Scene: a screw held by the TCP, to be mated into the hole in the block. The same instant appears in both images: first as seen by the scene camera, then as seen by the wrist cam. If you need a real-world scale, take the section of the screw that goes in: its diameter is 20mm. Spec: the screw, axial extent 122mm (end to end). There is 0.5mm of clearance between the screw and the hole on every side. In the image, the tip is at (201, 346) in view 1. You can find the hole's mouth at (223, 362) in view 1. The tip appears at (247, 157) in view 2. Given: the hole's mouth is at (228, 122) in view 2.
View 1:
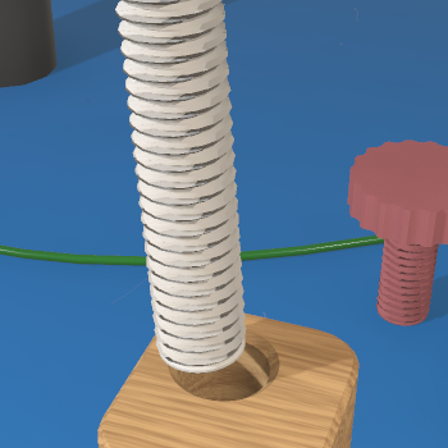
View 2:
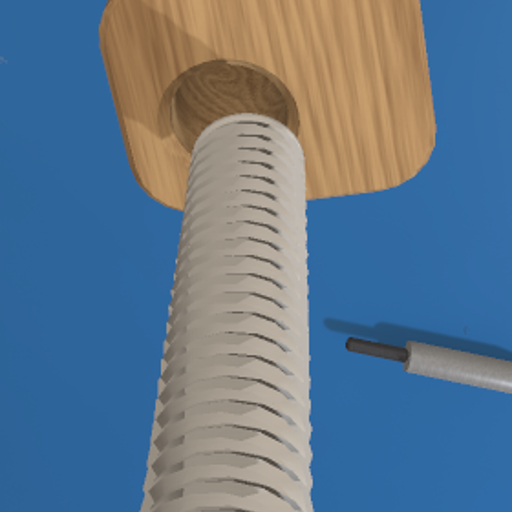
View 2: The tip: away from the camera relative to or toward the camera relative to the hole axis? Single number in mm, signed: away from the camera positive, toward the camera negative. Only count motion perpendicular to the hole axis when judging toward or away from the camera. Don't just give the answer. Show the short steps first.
View 2: tip at (247, 157), hole at (228, 122)
View 1: tip at (201, 346), hole at (223, 362)
Let g be the gap along the axis, d the offset away from view 2's camera, and s the offset to the right in view 2
s ≈ 4.0 mm
In view 2 it looks 5.6 mm out along the axis: 0.51 g + 0.86 d - 0.02 s = 5.6
In view 1 it looks 3.4 mm out along the axis: 0.75 g + 0.37 d - 0.55 s = 3.4
Solving: g = 5.9 mm, d = 3.1 mm
Final answer: +3.1
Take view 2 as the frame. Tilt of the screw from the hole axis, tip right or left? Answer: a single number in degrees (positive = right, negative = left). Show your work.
Tip at (247, 157)
50 mm back along its center line: (234, 386)
If it were straight, that would be at (233, 365)
The difference has a component of 2.9 px right
At about 7.71 px/mm, that's 2.9 / 7.71 = 0.4 mm
Its tail end leans asin(0.4 / 50) = 0° that way
Final answer: 0
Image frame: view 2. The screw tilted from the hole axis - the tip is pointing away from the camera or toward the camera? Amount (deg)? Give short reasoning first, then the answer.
If it were straight, the screw would be seen about 32° from end-on
It's seen about 36° from end-on
Its tail end leans 36 - 32 = 4° away from the camera, so its tip points toward the camera
Final answer: 4° toward
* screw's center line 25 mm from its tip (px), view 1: (193, 252)
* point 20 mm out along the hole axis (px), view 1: (223, 291)
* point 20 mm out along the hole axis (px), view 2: (221, 186)
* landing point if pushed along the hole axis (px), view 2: (249, 139)
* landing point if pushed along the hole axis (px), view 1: (202, 366)
